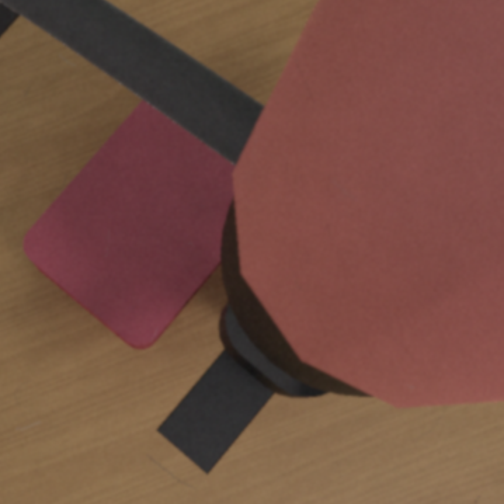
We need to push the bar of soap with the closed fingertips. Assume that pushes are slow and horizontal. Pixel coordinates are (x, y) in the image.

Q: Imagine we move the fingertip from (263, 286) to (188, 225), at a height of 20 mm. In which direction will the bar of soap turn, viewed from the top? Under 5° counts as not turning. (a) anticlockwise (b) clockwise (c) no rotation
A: c
